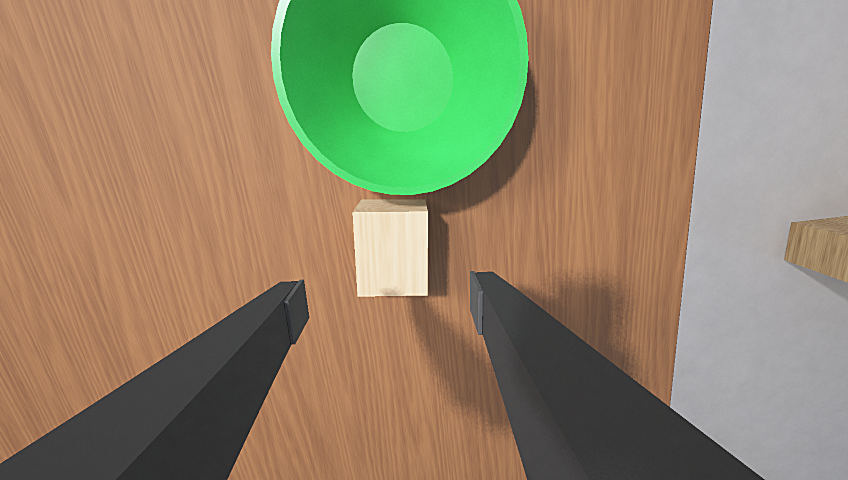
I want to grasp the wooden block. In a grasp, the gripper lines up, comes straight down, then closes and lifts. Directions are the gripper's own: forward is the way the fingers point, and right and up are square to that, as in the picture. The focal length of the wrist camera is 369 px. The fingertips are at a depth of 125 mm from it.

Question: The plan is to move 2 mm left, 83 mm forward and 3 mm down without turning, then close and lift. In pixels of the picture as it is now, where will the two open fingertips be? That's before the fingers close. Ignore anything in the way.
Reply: (344, 237) and (443, 232)

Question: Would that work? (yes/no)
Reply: yes

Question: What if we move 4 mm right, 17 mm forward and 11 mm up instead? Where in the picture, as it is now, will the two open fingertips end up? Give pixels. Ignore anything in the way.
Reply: (327, 250) and (474, 243)

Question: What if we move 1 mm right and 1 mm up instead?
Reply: (308, 294) and (471, 286)

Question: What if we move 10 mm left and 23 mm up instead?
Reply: (265, 234) and (437, 226)

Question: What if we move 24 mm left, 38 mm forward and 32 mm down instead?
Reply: (286, 327) and (406, 321)
